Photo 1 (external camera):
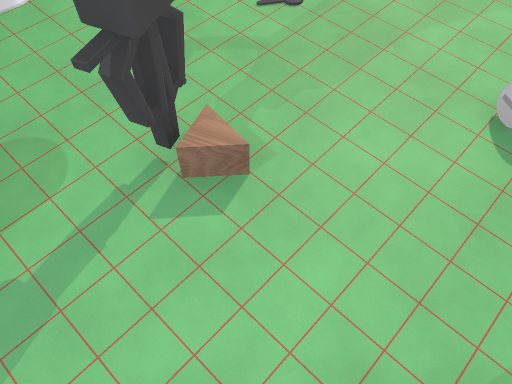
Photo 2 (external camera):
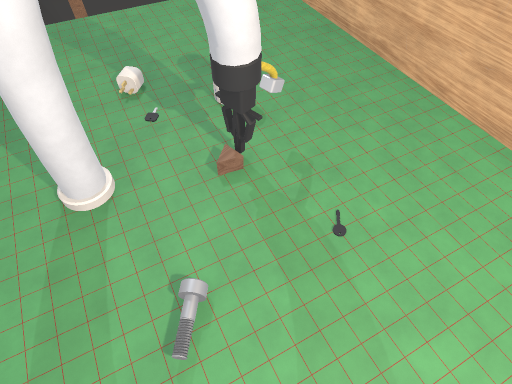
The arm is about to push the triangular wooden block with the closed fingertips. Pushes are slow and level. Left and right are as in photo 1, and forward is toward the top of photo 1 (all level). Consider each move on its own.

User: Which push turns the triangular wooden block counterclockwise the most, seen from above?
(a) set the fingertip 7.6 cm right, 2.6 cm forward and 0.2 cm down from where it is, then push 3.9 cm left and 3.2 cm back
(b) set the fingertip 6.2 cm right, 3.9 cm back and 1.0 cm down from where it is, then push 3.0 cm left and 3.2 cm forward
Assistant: (b)

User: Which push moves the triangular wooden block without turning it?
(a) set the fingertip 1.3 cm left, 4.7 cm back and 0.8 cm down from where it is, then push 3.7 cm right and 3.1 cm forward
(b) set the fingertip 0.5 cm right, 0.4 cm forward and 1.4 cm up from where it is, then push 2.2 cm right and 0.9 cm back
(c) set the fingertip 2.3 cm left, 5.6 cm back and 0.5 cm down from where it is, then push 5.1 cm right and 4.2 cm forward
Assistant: (b)

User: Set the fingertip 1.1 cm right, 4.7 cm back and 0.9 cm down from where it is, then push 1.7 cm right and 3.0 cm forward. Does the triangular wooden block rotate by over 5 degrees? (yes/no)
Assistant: yes
